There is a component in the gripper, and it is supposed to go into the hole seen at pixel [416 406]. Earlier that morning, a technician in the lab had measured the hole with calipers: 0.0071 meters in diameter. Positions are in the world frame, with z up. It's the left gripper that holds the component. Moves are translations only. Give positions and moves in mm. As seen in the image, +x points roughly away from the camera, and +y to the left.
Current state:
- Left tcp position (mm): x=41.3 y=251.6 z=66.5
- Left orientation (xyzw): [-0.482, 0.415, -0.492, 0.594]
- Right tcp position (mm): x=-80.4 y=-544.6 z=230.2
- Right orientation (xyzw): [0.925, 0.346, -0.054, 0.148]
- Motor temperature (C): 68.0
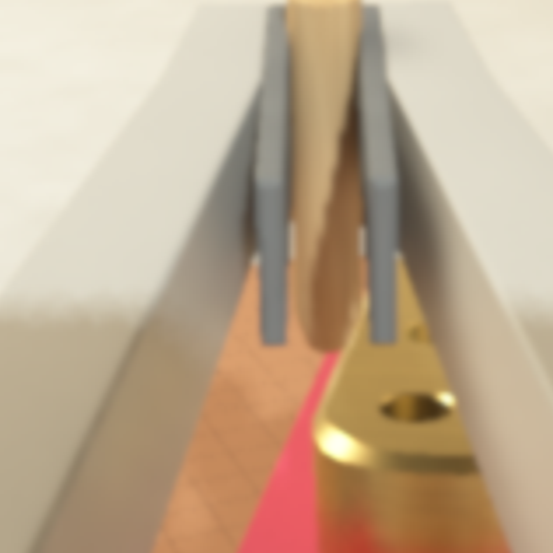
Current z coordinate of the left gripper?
66.5 mm
